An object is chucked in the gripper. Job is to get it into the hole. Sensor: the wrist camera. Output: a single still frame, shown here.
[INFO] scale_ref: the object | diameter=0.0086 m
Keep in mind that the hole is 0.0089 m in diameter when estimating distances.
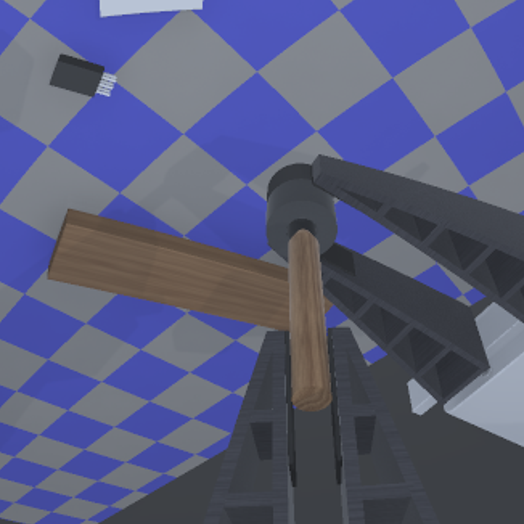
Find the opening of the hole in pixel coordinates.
(301, 231)
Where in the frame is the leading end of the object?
(302, 235)
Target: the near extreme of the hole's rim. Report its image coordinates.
(301, 218)
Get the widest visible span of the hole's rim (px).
30 px
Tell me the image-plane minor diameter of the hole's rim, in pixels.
24 px
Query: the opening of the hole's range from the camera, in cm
17.3 cm
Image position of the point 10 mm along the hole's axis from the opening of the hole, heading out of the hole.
(302, 250)
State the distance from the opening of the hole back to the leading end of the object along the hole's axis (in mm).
7.1 mm
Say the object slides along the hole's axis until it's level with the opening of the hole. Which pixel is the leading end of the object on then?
(302, 221)
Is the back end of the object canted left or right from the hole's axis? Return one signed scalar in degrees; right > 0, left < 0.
0
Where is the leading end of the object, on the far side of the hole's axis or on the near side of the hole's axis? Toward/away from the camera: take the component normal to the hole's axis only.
near side
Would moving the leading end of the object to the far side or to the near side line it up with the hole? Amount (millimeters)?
far side, 3.3 mm
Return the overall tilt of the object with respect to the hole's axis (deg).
0 deg
